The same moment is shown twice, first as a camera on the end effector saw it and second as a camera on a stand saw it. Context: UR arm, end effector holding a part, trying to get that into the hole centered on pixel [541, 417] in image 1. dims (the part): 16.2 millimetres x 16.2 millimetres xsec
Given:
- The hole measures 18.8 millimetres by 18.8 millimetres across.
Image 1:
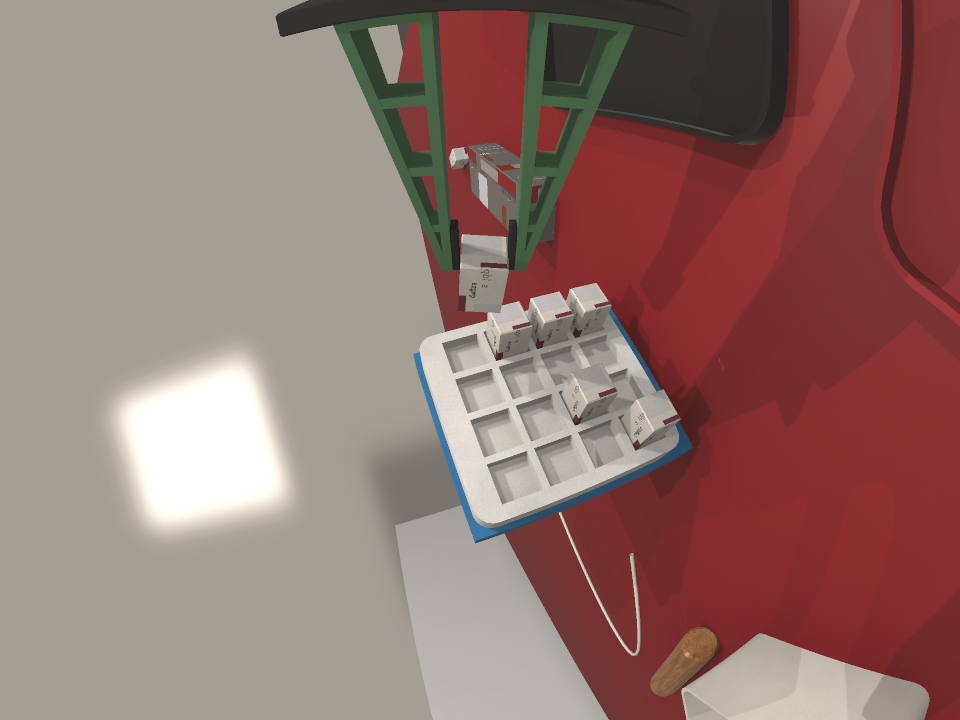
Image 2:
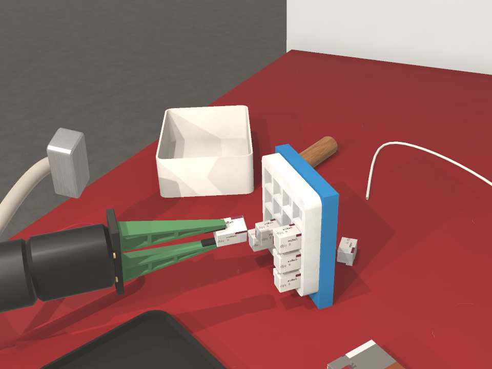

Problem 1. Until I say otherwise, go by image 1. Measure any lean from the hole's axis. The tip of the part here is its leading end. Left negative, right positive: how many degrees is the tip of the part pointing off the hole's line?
-4°
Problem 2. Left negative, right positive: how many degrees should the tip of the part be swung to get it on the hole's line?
4°
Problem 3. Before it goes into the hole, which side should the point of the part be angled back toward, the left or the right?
It should be angled back toward the right.
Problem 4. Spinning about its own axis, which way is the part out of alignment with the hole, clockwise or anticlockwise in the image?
It's out clockwise.
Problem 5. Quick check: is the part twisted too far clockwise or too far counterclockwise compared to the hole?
clockwise
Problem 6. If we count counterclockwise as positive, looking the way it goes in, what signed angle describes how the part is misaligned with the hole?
-20°
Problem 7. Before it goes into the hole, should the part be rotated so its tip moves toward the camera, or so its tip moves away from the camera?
It should be rotated so its tip moves toward the camera.
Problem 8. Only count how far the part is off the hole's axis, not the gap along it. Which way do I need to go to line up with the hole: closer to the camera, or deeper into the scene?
Closer to the camera.
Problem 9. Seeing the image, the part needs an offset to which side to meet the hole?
The right
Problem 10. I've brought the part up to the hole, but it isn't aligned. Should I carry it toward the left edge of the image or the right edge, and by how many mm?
The right edge, 35 mm
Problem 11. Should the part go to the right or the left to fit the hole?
It should go to the right.
